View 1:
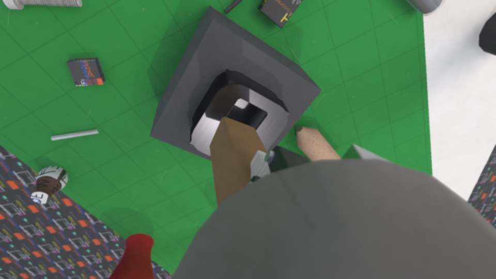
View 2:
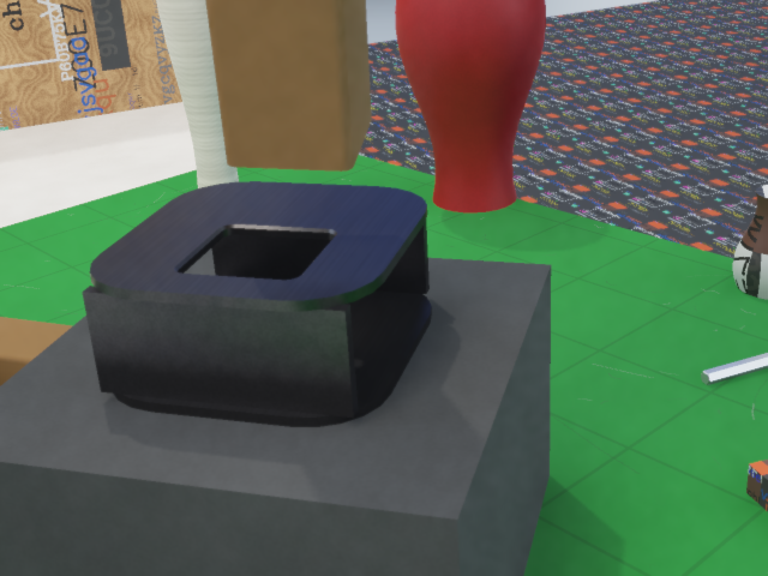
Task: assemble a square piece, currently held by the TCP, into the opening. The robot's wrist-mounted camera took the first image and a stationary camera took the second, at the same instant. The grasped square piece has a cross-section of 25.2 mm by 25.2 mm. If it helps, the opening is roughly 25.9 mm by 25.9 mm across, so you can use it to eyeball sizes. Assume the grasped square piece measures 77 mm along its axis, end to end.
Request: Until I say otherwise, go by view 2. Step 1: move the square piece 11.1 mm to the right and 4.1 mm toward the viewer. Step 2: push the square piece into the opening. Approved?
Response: No. That move goes the wrong way. Tilt the square piece's back end 9 degrees away from the viewer, pivoting on its tip. Roll it 7 degrees clockwise, as seen from its back end. Move the square piece 11.1 mm to the left and 4.1 mm toward the viewer. Then slide it straight in.
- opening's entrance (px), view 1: (244, 119)
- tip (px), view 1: (232, 138)
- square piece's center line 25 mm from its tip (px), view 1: (237, 154)
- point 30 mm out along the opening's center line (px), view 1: (251, 141)
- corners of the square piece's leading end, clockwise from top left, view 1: (222, 115), (256, 128), (241, 158), (208, 148)
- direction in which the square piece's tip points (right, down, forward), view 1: [-0.18, -0.42, 0.89]
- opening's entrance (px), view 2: (257, 250)
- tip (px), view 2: (301, 140)
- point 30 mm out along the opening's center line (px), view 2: (241, 107)
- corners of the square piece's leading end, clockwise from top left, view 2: (256, 112), (373, 116), (351, 171), (224, 166)
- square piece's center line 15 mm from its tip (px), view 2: (295, 70)
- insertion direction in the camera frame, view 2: [0.06, 0.91, 0.41]
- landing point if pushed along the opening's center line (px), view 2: (310, 237)
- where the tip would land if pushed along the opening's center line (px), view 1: (229, 122)
